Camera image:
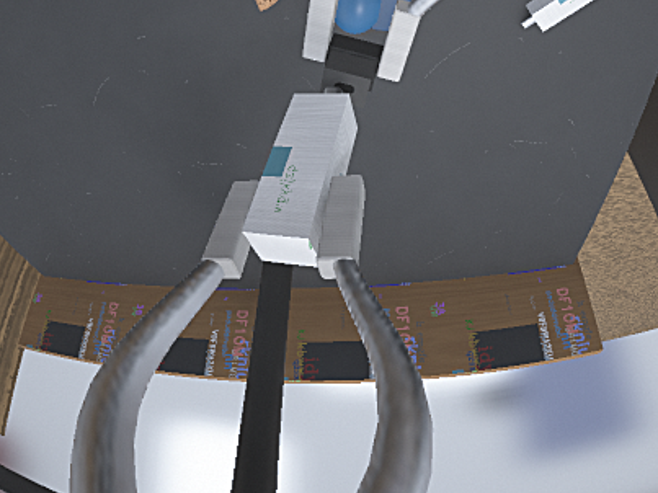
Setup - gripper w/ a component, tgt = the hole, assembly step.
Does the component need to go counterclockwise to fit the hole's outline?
No
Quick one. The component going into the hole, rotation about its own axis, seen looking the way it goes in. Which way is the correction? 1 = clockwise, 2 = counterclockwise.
1
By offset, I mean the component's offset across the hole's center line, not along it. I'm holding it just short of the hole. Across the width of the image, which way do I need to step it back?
To the right.
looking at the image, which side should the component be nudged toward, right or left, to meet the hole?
right
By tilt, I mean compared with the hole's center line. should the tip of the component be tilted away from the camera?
yes
